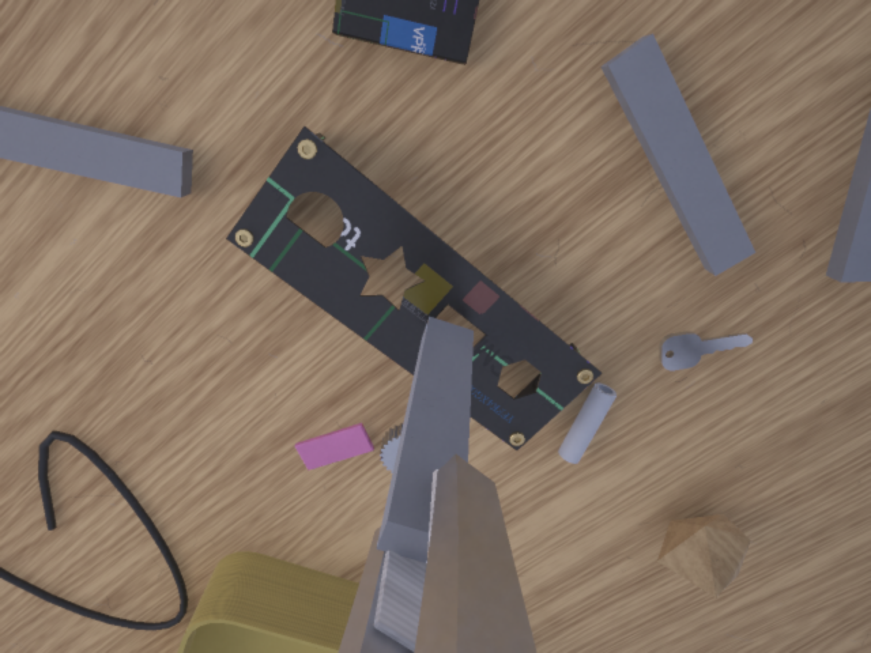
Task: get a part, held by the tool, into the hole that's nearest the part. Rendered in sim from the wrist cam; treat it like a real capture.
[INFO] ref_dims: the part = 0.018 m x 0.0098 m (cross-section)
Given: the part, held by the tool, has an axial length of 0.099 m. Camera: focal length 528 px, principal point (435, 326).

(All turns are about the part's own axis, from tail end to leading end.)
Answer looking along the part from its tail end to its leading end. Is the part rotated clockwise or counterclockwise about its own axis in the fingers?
counterclockwise
